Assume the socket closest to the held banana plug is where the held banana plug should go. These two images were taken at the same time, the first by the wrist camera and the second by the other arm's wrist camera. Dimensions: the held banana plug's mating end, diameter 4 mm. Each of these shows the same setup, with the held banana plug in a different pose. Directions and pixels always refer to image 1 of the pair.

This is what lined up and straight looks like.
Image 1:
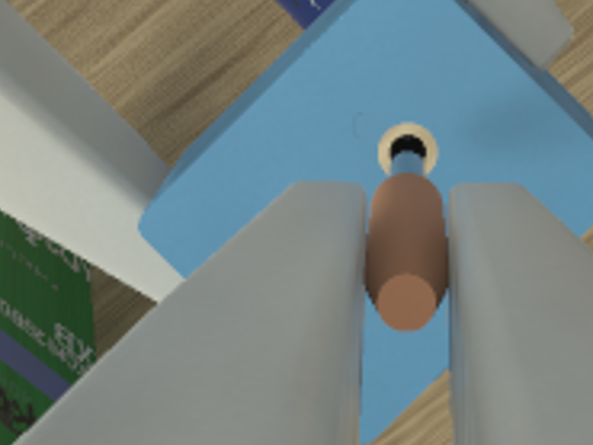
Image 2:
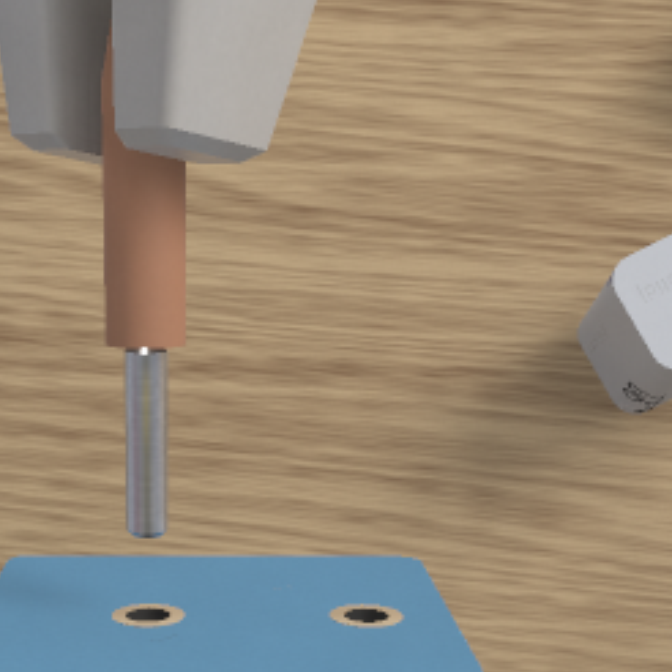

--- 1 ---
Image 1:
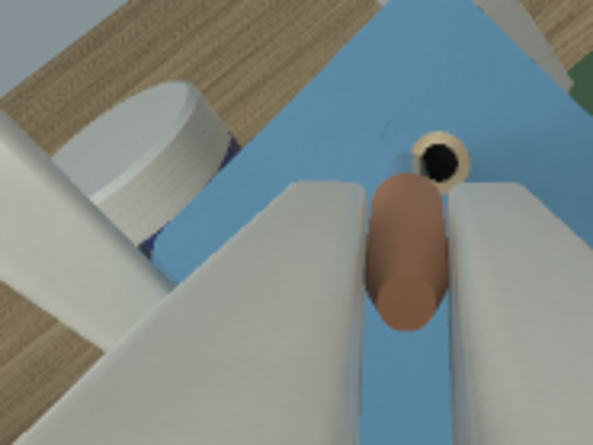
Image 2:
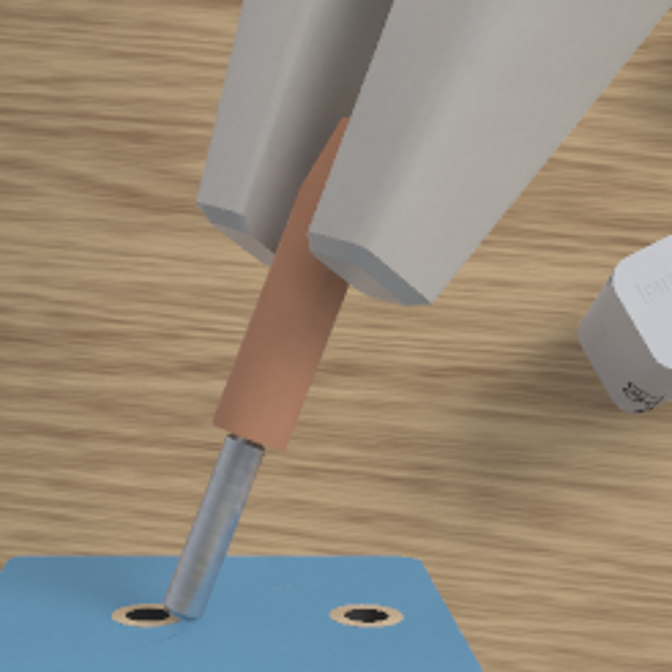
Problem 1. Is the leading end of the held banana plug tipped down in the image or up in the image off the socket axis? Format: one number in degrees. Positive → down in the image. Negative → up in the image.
-19.5
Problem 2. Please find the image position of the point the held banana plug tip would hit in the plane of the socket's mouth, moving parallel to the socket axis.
[406, 168]

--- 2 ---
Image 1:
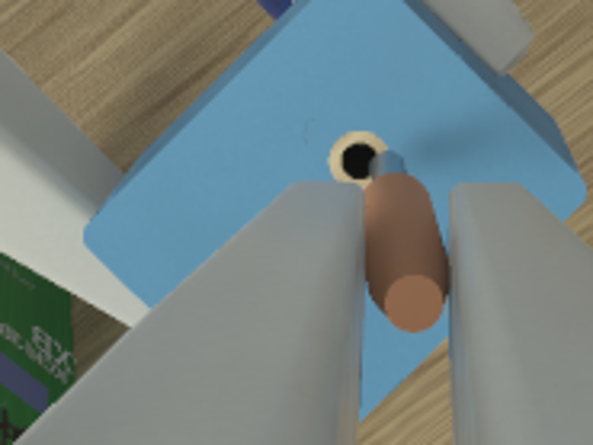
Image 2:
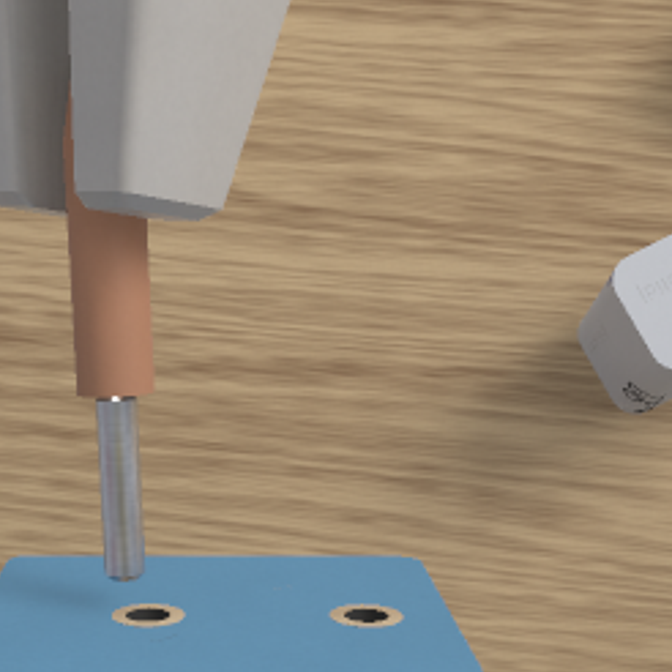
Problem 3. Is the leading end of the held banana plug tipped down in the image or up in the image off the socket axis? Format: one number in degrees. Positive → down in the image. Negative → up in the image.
-0.1
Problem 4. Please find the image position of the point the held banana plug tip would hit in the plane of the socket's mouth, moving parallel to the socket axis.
[387, 160]

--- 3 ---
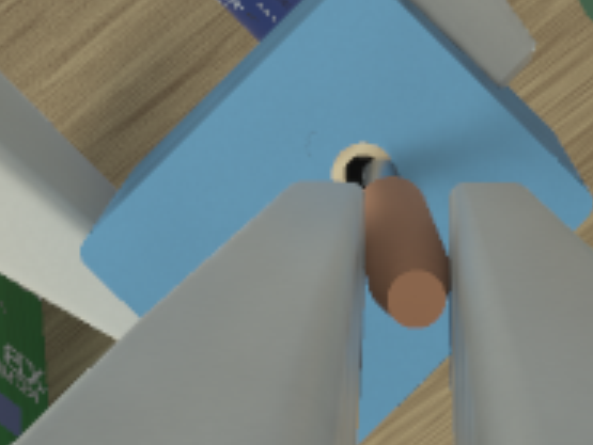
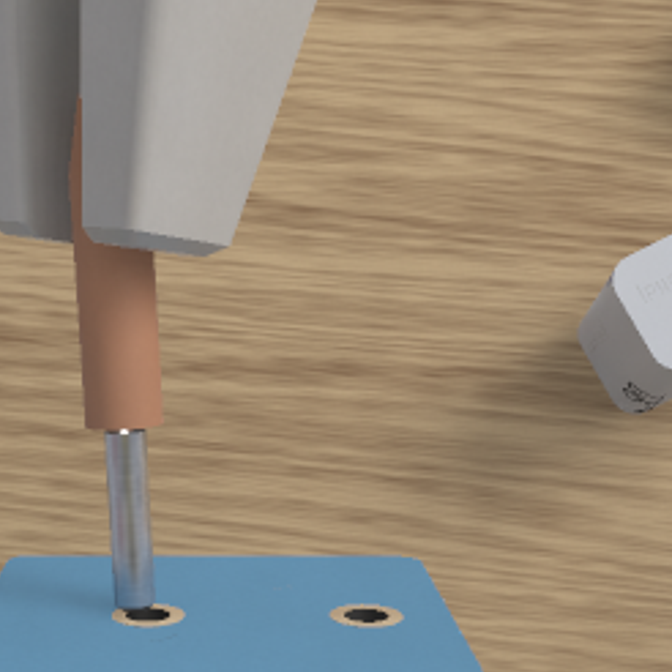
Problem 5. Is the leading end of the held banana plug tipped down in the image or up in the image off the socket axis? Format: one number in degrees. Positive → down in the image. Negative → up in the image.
+0.8
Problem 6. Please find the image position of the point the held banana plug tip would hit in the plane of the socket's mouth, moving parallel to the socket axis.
[380, 174]
